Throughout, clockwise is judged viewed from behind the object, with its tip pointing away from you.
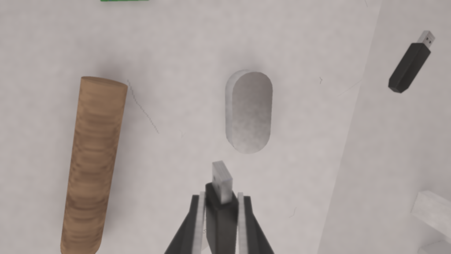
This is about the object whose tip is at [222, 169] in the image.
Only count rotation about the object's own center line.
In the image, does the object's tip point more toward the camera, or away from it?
Toward
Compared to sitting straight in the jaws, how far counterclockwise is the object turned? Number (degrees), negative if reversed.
-20
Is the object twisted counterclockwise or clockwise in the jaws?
Clockwise
